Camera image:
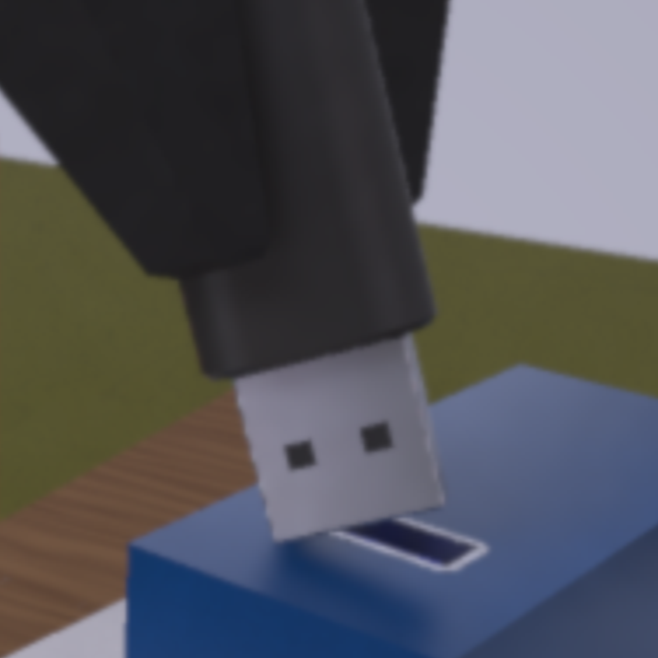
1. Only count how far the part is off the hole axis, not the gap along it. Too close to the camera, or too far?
Too close.

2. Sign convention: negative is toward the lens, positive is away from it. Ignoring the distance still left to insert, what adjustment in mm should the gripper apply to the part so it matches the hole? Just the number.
4

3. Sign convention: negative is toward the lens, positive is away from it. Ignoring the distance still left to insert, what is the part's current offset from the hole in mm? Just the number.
-4

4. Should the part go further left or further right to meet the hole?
right

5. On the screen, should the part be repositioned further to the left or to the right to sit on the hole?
It should be repositioned further to the right.

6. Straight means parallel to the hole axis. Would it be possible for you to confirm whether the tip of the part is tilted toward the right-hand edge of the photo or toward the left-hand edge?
It is tilted toward the right-hand edge.

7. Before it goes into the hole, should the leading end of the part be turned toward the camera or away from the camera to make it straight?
away
